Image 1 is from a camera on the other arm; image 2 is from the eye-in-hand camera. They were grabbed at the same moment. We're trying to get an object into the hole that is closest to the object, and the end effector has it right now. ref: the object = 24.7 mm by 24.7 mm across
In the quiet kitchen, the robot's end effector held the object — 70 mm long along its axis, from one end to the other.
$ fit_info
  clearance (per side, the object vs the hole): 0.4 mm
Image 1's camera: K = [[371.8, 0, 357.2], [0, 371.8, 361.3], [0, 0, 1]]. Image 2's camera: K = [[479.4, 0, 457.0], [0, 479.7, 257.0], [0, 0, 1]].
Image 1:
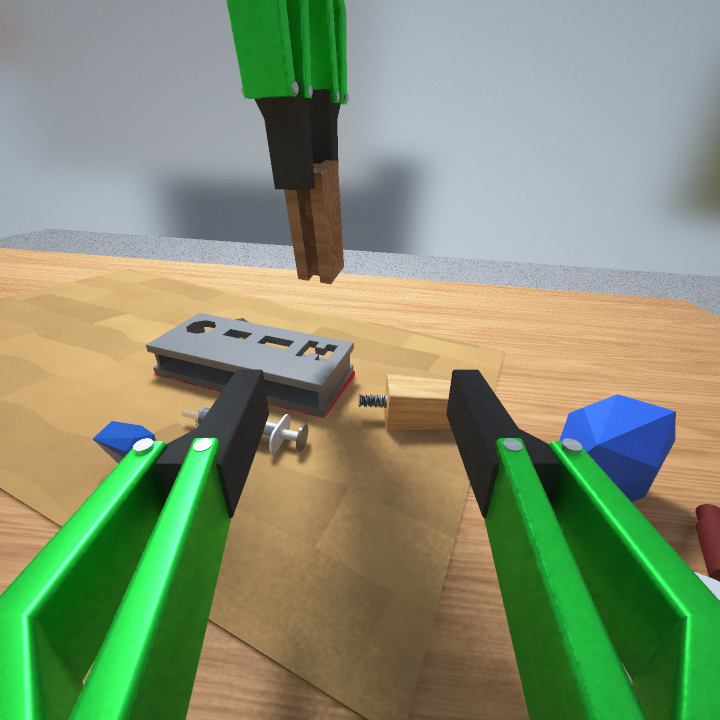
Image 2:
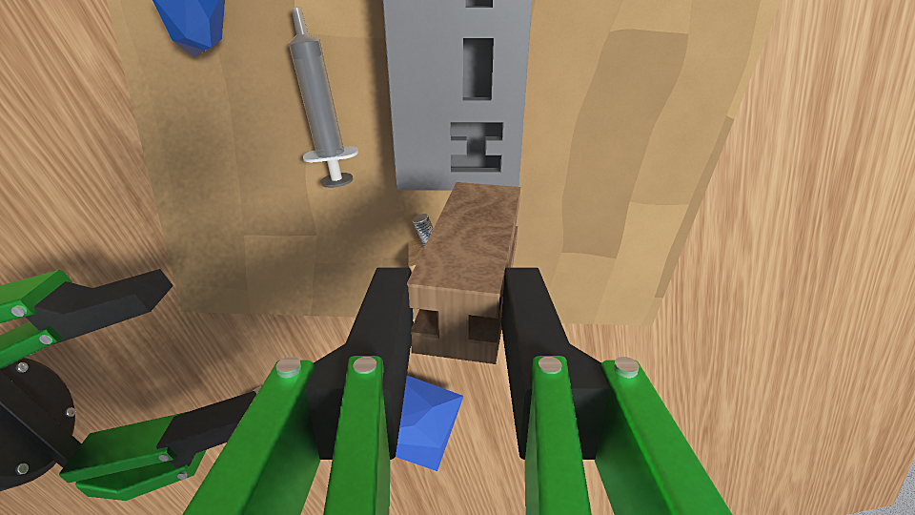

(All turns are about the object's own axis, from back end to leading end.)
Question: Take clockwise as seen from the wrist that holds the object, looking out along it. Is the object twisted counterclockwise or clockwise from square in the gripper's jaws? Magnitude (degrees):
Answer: 0°
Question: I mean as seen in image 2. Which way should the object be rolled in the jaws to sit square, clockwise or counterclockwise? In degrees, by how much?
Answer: 0°
